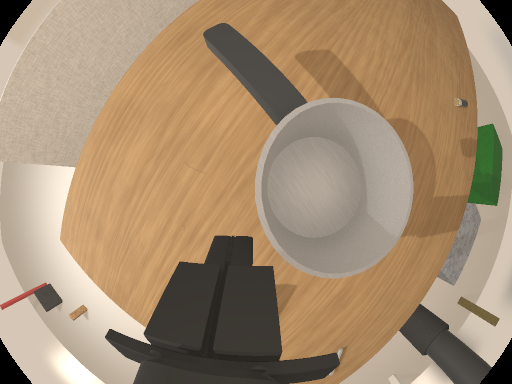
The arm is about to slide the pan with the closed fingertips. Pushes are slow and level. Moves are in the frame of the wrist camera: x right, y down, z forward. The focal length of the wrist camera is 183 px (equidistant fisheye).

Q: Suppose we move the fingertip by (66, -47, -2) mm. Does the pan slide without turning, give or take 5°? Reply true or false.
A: true

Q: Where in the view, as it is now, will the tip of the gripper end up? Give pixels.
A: (324, 184)

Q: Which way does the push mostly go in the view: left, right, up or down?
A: right
